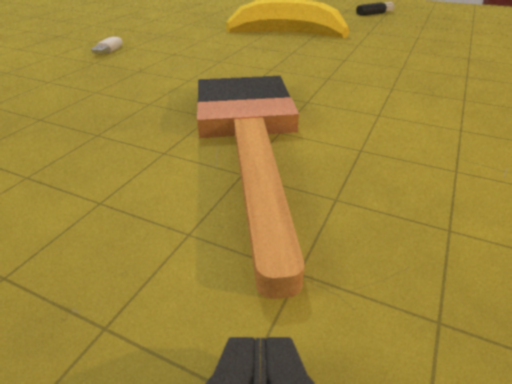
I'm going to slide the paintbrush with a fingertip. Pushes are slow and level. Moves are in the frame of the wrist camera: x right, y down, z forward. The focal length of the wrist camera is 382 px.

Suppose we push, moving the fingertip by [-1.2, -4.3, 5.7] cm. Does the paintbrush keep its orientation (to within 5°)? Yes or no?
Yes

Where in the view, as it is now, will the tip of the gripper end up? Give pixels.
[231, 210]

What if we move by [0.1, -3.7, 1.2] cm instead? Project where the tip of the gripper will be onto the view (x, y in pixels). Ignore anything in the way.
[263, 234]

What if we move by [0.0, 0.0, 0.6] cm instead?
[260, 353]

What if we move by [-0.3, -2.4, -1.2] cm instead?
[250, 291]
